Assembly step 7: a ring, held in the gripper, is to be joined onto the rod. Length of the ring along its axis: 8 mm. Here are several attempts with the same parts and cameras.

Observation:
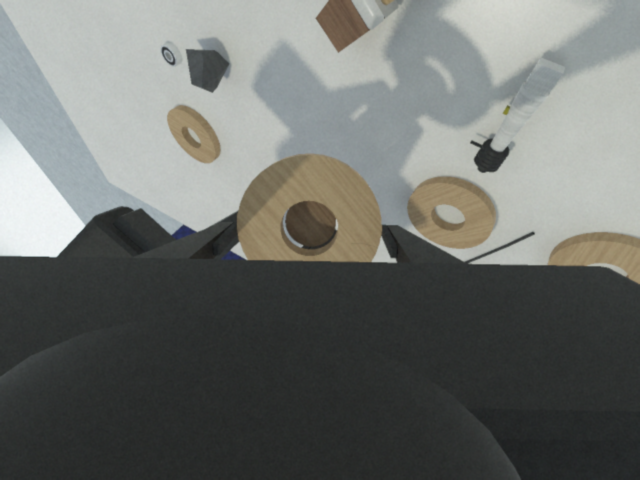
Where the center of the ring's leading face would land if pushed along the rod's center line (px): [310, 222]
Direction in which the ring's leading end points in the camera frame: [0.01, -0.31, 0.95]

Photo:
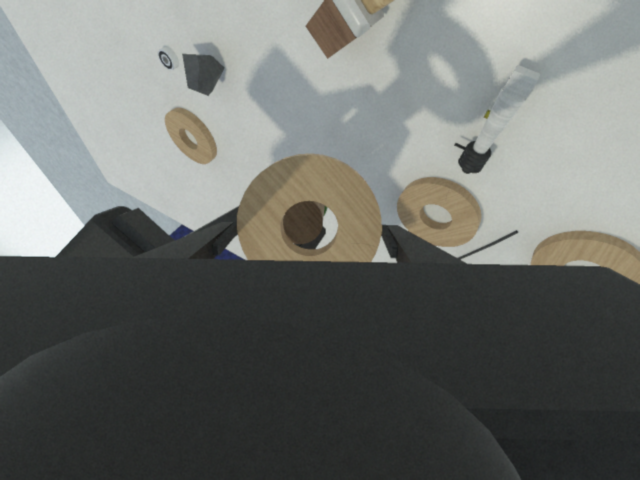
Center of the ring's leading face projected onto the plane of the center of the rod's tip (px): [311, 217]
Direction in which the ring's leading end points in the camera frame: [0.01, -0.31, 0.95]

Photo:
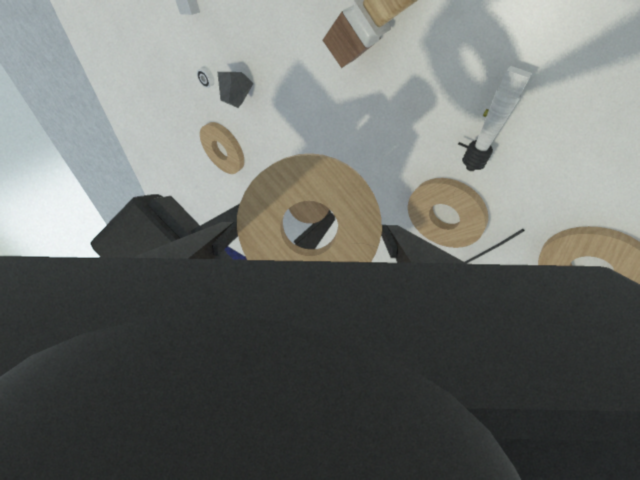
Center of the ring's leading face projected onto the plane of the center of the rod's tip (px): [318, 212]
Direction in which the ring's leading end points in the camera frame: [0.01, -0.31, 0.95]

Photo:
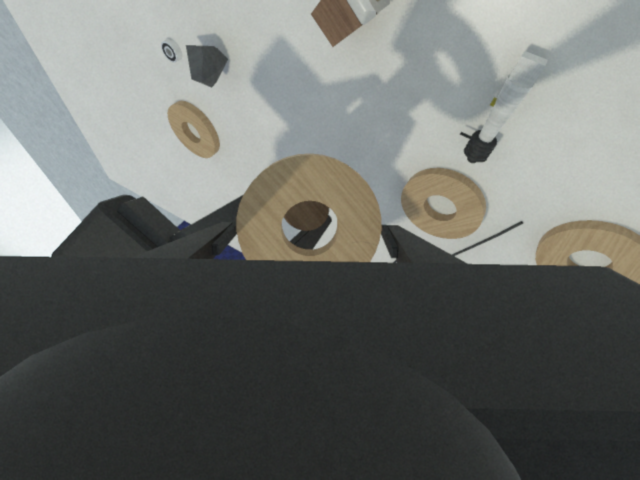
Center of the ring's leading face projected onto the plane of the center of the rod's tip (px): [311, 216]
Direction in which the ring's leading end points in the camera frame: [-0.07, -0.30, 0.95]

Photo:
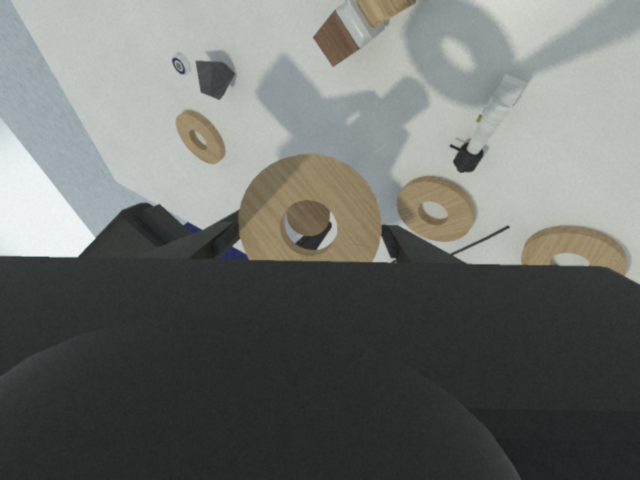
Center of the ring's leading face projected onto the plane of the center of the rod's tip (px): [314, 208]
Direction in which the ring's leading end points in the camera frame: [0.11, -0.27, 0.96]

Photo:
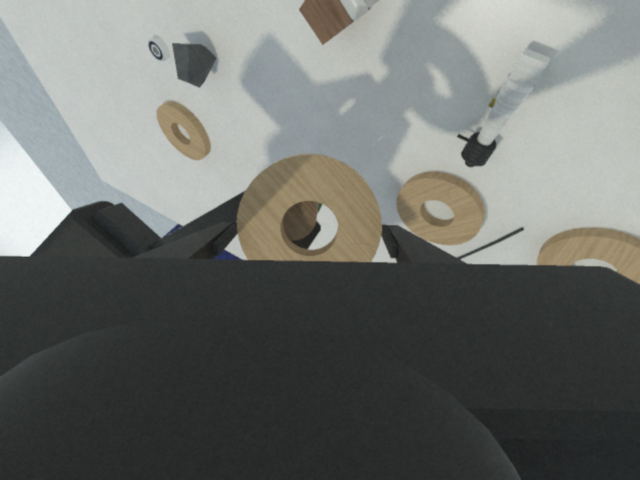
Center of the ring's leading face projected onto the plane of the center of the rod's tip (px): [310, 223]
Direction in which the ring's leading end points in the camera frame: [0.01, -0.31, 0.95]

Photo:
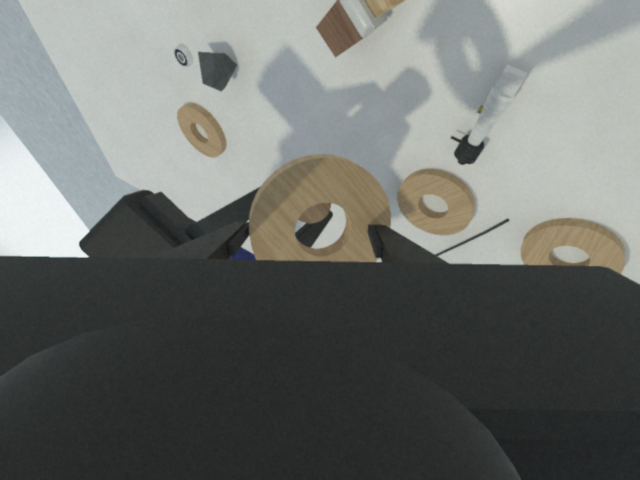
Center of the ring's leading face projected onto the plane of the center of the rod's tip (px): [321, 206]
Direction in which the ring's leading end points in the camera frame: [-0.24, -0.39, 0.89]

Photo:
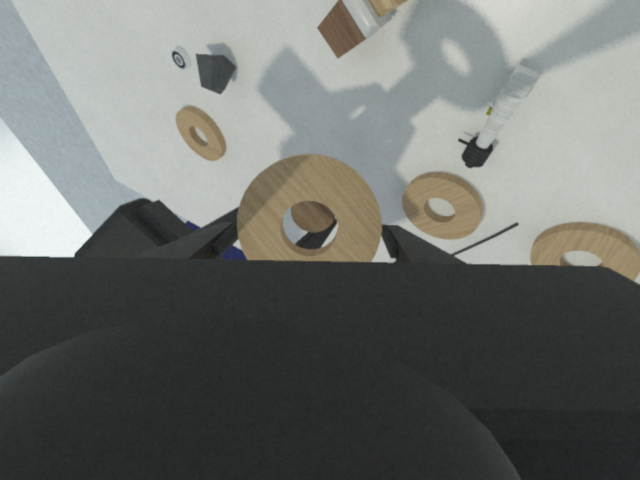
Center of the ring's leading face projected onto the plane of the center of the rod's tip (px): [313, 210]
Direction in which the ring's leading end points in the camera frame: [0.01, -0.31, 0.95]
